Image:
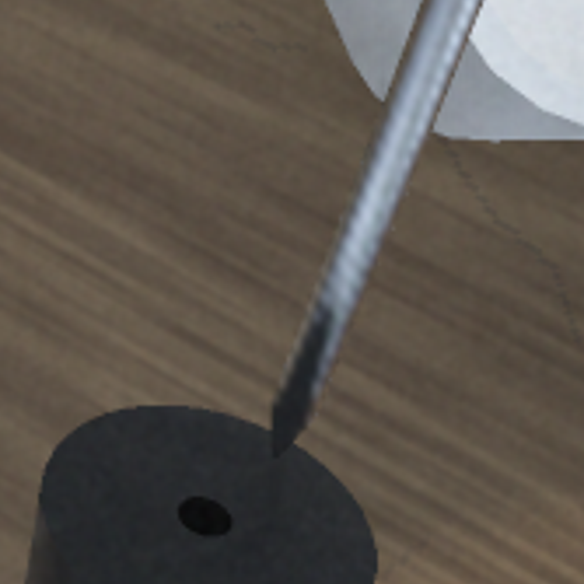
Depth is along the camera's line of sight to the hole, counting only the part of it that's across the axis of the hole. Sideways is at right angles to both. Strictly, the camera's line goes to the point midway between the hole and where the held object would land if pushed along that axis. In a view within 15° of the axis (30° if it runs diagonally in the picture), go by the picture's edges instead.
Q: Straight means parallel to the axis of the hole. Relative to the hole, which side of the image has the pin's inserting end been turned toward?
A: Left

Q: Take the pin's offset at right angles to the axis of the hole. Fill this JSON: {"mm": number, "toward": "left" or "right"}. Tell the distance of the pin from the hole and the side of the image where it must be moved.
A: {"mm": 2.4, "toward": "left"}

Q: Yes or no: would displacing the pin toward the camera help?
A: Yes

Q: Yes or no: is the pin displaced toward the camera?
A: No
